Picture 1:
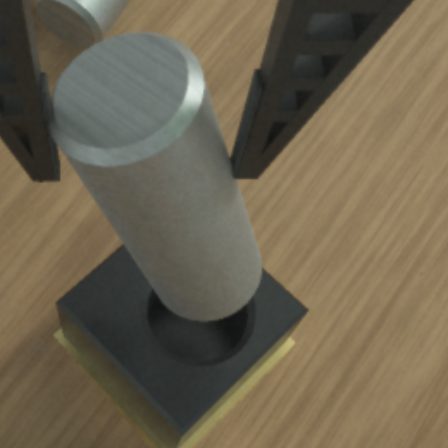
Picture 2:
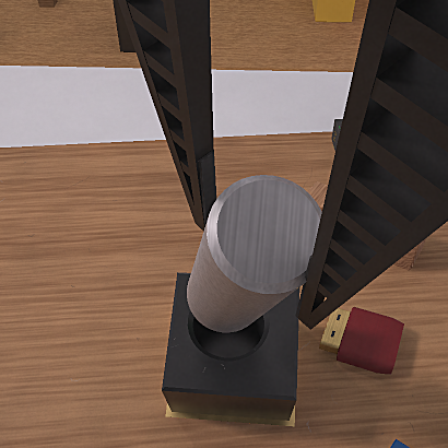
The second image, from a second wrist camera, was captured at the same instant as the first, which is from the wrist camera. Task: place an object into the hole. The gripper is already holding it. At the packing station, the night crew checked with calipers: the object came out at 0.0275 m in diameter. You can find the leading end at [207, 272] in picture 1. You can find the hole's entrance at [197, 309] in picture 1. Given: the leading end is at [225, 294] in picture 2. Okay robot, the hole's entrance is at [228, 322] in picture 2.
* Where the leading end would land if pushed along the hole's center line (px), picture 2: [226, 323]
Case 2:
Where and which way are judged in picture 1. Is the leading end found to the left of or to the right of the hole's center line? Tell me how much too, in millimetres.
0.3 mm left
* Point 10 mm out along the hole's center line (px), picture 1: [201, 297]
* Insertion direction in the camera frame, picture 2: [0.03, 0.41, 0.91]
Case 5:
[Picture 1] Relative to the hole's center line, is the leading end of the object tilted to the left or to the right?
Right
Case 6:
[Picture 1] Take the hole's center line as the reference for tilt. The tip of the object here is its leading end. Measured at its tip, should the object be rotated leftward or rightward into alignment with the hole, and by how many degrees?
Leftward, 17°
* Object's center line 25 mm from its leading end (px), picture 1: [186, 227]
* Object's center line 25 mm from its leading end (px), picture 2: [235, 280]
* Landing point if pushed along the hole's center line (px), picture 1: [197, 305]
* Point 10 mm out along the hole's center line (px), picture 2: [228, 311]
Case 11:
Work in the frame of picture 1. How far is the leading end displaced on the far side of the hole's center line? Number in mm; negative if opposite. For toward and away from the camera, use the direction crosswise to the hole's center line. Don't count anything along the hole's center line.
1.0
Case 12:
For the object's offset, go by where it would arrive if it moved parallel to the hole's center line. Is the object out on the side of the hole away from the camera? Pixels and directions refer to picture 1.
Yes
